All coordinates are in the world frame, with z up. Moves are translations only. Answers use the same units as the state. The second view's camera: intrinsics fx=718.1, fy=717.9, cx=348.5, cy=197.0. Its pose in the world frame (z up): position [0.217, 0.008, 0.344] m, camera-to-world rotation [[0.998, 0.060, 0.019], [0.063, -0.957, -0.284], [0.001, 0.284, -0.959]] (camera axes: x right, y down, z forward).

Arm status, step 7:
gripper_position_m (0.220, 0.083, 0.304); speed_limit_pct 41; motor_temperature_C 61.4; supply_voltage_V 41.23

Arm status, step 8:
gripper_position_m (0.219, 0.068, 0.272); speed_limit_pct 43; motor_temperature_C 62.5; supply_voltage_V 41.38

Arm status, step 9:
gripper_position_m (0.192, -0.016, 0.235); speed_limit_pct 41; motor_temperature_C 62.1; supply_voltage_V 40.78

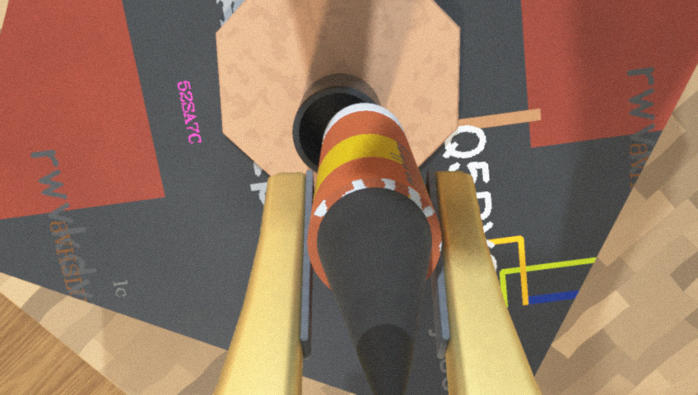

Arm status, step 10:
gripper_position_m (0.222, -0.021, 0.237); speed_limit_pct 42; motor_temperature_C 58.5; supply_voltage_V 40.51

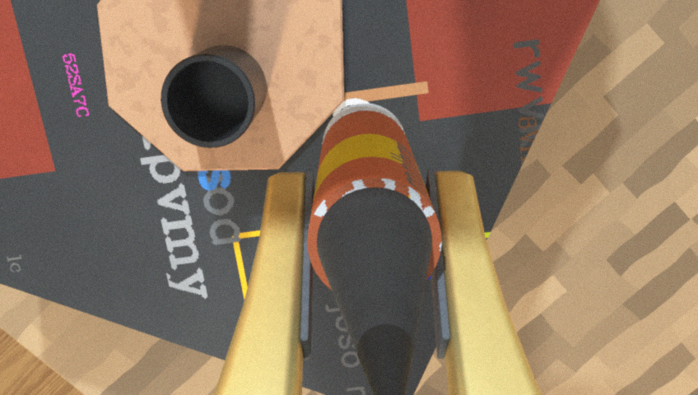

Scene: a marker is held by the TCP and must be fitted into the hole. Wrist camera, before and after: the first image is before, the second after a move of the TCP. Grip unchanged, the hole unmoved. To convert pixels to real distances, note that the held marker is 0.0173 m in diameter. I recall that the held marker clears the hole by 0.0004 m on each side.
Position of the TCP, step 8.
(0.219, 0.068, 0.272)

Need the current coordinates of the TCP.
(0.222, -0.021, 0.237)

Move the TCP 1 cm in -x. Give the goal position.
(0.212, -0.021, 0.237)
